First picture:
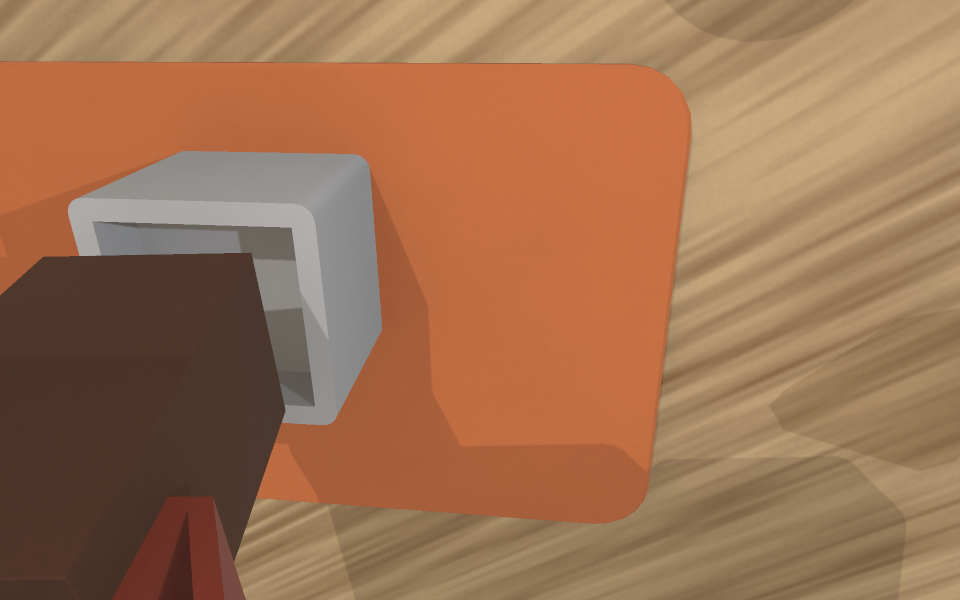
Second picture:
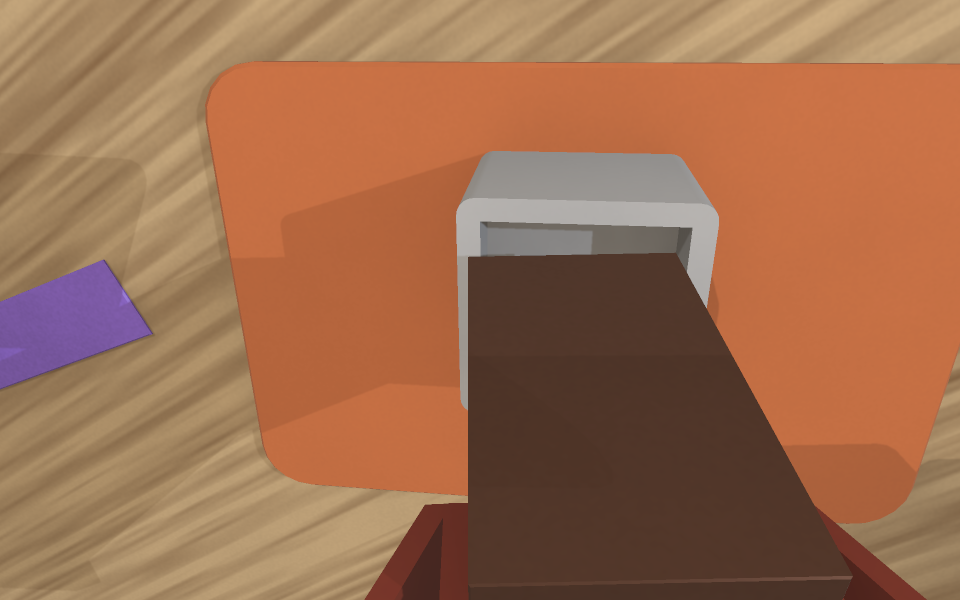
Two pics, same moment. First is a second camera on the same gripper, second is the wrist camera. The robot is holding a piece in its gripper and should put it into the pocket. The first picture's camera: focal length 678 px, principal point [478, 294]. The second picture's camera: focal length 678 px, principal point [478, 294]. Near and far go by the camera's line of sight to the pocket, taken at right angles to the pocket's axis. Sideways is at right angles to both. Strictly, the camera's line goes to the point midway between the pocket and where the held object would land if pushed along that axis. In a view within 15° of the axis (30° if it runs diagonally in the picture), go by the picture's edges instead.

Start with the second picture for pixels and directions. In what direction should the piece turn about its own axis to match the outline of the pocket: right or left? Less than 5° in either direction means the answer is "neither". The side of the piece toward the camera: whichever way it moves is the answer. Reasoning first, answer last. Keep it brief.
Across its leading end, its midline runs from [470, 340] to [662, 336]
Matched to the pocket, that would run from [470, 340] to [662, 336]
So it's rolled about 0°
Answer: neither

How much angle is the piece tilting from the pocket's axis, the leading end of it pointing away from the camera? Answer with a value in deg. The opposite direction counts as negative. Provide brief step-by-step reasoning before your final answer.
Leading end at [566, 338]
30 mm back along its center line: [608, 537]
If it were straight, that would be at [566, 505]
The difference has a component of 34.2 px farther from the camera
At about 8.84 px/mm, that's 34.2 / 8.84 = 3.9 mm
Its back end leans asin(3.9 / 30) = 7° that way, so its leading end points closer to the camera
Answer: -7

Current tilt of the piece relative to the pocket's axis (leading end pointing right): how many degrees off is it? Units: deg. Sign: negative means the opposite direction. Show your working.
Leading end at [566, 338]
30 mm back along its center line: [608, 537]
If it were straight, that would be at [566, 505]
The difference has a component of 41.2 px right
At about 11.64 px/mm, that's 41.2 / 11.64 = 3.5 mm
Its back end leans asin(3.5 / 30) = 7° that way, so its leading end points left
Answer: -7

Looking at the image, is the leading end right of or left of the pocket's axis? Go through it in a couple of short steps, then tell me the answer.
Leading end at [566, 338], pocket at [579, 318]
Gap along the axis ≈ 5.9 mm
Pushed straight in, it lands at [566, 317]
Its miss has a component of 12.6 px left
Scale that way ≈ 7.57 px/mm
Offset = 12.6 / 7.57 = 1.7 mm
Answer: Left
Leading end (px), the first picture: [173, 338]
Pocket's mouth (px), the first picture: [208, 318]
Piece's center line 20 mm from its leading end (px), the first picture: [100, 454]
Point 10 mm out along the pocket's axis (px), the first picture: [169, 355]
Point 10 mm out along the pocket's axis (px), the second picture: [580, 355]
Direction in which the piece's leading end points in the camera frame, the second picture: [-0.01, -0.53, 0.85]
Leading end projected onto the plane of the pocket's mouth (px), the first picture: [196, 317]

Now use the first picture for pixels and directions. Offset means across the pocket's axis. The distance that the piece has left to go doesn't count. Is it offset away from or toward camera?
Away

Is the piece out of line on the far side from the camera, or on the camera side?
On the far side from the camera, 1.2 mm.

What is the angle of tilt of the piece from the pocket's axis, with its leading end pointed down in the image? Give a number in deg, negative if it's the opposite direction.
-10

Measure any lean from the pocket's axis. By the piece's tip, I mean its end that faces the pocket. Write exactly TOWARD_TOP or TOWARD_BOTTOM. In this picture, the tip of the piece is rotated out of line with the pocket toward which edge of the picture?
TOWARD_TOP

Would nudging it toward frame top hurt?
Yes
